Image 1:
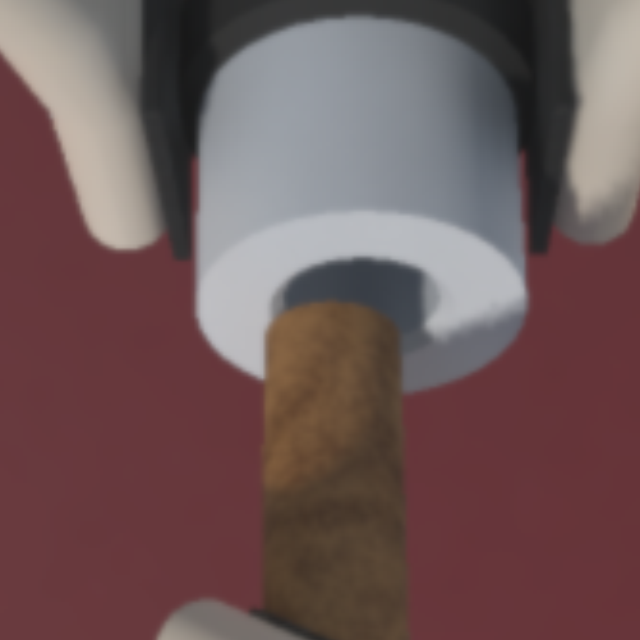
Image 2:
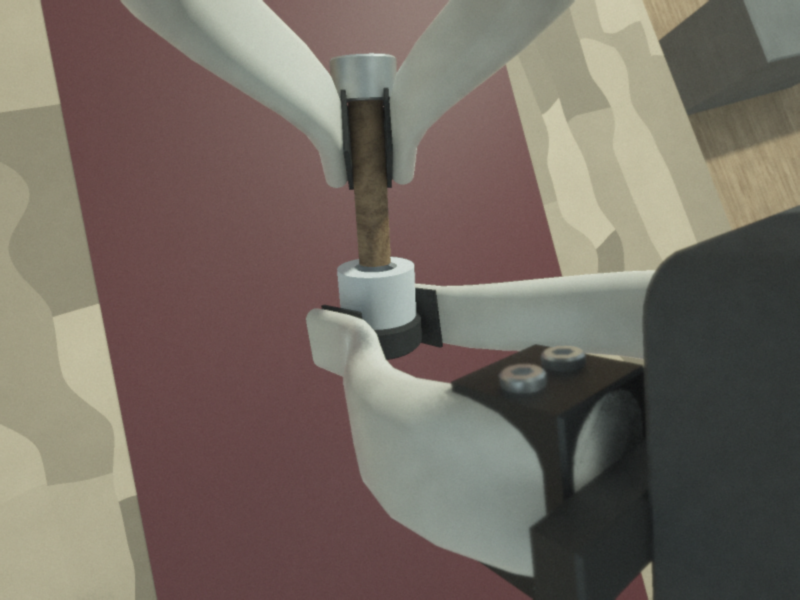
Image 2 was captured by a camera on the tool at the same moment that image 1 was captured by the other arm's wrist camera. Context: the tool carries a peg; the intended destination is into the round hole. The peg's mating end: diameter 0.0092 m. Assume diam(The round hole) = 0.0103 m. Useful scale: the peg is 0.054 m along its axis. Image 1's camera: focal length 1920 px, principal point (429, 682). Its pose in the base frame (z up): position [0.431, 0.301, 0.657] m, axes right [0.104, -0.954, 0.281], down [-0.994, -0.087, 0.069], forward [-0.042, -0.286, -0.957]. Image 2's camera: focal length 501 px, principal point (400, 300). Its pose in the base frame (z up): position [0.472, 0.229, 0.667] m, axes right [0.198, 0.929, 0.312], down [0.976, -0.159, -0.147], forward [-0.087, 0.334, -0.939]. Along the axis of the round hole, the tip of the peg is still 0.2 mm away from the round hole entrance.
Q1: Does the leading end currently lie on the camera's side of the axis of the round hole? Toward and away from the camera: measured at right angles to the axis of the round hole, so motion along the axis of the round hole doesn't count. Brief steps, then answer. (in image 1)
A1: Image 1: leading end at (332, 340), round hole at (362, 311)
Image 2: leading end at (375, 262), round hole at (375, 266)
Let g be the gap along the axis, d the offset away from image 1's camera, and s the offset to the right in image 1
s ≈ -2.0 mm
In image 1 it looks 1.9 mm out along the axis: 0.84 g + 0.55 d + 0.01 s = 1.9
In image 2 it looks -0.1 mm across the axis (right is positive): -0.55 d - 0.83 s = -0.1
Solving: g = 0.2 mm, d = 3.2 mm
Final answer: no
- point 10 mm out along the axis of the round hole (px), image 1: (364, 444)
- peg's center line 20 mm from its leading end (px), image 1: (335, 611)
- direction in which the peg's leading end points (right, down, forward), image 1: [-0.03, -0.92, 0.38]
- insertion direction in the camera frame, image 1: [-0.03, -0.92, 0.38]
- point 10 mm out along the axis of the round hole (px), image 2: (373, 231)
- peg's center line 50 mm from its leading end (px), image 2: (363, 74)
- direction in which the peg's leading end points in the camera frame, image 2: [0.04, 0.94, 0.33]
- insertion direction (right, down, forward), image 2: [0.04, 0.94, 0.33]
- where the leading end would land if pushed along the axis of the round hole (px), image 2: (375, 263)
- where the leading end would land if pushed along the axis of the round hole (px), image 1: (332, 338)
